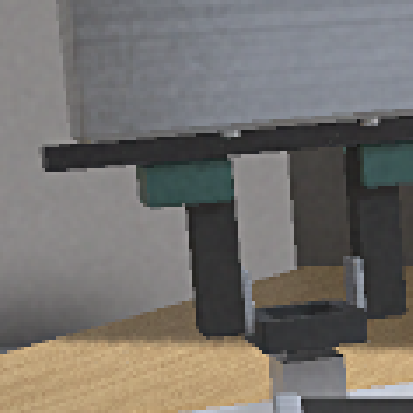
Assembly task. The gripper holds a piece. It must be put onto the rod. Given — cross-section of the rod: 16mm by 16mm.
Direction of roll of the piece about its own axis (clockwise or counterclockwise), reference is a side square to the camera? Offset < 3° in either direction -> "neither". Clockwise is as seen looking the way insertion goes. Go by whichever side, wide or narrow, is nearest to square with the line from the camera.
counterclockwise
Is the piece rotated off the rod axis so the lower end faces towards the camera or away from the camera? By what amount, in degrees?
0°
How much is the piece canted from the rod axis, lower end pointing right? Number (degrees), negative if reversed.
0
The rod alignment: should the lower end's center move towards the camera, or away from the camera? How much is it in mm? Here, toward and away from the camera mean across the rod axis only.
Hard to tell from this view: somewhere between 13.0 mm towards and 8.0 mm away. I'd look again from closer, or from another side.
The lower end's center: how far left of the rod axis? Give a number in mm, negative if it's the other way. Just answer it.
0.1
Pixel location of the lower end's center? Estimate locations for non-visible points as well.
(304, 340)
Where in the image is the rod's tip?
(305, 347)
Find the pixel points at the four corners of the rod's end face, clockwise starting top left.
(277, 346), (321, 340), (334, 348), (288, 353)
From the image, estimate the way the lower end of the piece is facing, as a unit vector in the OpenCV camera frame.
[0.09, 0.98, 0.16]
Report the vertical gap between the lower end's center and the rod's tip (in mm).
1.8 mm
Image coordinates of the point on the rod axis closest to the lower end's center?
(304, 340)
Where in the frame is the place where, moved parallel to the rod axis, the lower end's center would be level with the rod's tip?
(304, 347)
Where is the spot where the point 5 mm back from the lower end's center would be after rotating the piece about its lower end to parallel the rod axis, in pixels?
(302, 321)
